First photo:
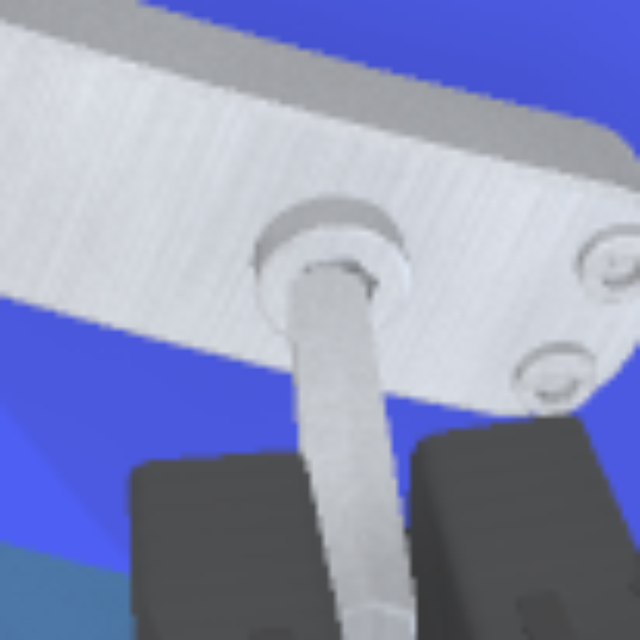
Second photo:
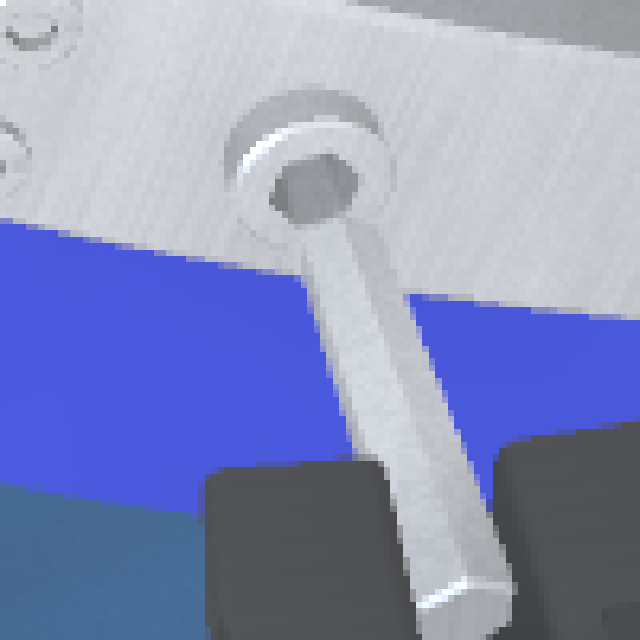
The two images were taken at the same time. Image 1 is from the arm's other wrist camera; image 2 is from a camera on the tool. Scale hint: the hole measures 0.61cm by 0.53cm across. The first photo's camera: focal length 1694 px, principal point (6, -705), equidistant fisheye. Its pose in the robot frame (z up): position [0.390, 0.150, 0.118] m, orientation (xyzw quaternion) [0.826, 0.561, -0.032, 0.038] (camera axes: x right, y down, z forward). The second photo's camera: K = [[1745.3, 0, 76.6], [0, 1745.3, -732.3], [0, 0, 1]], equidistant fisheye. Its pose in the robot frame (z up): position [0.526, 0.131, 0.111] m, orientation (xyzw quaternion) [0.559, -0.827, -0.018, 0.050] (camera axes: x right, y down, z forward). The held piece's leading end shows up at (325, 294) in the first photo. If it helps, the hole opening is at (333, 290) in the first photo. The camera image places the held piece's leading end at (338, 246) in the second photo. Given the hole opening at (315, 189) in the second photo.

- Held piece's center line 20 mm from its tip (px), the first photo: (349, 492)
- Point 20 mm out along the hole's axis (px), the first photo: (358, 480)
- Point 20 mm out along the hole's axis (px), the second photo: (383, 394)
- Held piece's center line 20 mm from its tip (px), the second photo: (411, 461)
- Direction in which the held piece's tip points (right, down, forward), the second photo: [-0.06, -0.09, 0.99]
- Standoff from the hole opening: 3.4 mm
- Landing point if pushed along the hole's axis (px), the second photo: (328, 215)
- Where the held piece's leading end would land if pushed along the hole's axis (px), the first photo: (321, 265)
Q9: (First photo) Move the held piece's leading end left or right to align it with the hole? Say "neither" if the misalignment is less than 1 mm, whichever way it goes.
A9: neither
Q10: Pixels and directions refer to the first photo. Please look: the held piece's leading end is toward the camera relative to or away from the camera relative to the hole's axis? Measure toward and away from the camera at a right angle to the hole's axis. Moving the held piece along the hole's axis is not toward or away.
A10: Toward
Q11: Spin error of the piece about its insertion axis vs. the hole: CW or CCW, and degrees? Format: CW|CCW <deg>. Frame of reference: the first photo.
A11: CCW 21
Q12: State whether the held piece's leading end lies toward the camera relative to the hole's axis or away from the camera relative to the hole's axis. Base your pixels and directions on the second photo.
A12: Away
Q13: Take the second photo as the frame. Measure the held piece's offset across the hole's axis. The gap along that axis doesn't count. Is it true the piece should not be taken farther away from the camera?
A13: Yes
